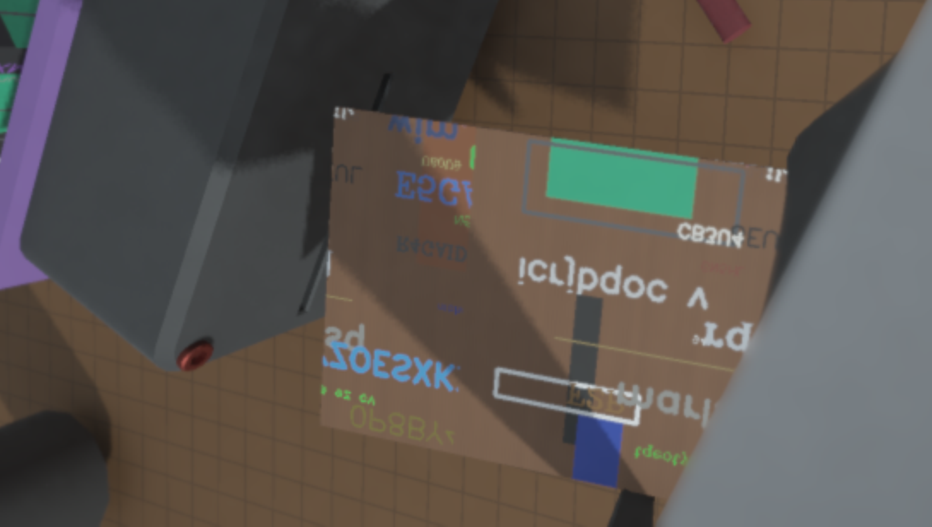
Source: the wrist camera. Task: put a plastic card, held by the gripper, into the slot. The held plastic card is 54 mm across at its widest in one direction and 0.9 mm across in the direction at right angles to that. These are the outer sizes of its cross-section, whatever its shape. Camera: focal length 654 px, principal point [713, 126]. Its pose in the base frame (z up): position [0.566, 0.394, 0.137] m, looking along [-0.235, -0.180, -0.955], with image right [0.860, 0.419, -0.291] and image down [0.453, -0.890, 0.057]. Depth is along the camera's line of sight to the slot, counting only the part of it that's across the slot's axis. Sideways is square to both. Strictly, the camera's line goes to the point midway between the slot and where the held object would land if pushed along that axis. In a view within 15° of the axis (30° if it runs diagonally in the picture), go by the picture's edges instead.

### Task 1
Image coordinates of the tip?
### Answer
[328, 269]

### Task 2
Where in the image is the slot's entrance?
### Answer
[344, 198]

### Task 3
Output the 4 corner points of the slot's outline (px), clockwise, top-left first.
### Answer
[384, 77], [391, 77], [307, 308], [299, 311]

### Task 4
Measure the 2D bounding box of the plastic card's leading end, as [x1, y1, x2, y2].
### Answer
[319, 115, 337, 417]

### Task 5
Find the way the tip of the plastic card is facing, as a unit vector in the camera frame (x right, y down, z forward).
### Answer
[-0.98, -0.13, 0.13]

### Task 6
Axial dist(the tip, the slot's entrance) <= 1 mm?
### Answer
no

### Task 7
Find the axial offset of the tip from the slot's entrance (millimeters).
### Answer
19.5 mm

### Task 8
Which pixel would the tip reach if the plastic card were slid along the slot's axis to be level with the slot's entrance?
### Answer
[246, 212]

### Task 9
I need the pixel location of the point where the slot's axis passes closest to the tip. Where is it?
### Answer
[417, 246]

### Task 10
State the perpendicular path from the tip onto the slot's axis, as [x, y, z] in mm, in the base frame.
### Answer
[0.0, -1.0, -20.6]

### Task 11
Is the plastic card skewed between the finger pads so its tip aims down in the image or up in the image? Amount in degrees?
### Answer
down, 19°

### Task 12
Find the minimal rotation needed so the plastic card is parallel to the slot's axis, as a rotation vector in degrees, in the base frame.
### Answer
[0, -9, -19]

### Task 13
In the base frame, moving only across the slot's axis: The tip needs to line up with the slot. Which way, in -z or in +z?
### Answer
-z

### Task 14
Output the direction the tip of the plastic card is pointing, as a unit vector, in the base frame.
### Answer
[-0.94, -0.32, 0.15]

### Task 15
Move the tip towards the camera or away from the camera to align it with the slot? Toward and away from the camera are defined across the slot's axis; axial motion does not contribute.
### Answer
away

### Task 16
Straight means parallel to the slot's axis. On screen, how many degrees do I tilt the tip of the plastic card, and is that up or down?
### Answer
20°, up

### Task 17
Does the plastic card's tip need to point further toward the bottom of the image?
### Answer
No
